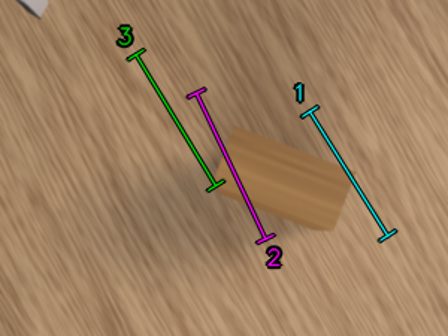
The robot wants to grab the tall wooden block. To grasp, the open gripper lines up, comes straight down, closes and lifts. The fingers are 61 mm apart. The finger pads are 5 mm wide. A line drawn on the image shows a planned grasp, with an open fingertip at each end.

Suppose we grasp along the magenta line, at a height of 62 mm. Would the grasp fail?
Yes
